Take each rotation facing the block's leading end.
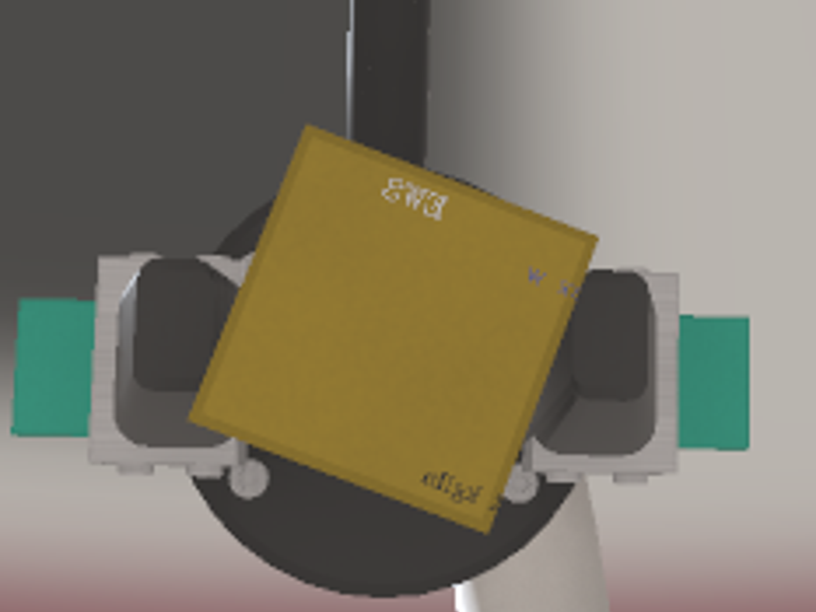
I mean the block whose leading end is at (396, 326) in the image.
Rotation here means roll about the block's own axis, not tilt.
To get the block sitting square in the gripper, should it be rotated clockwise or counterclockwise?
Counterclockwise
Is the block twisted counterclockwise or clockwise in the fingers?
Clockwise
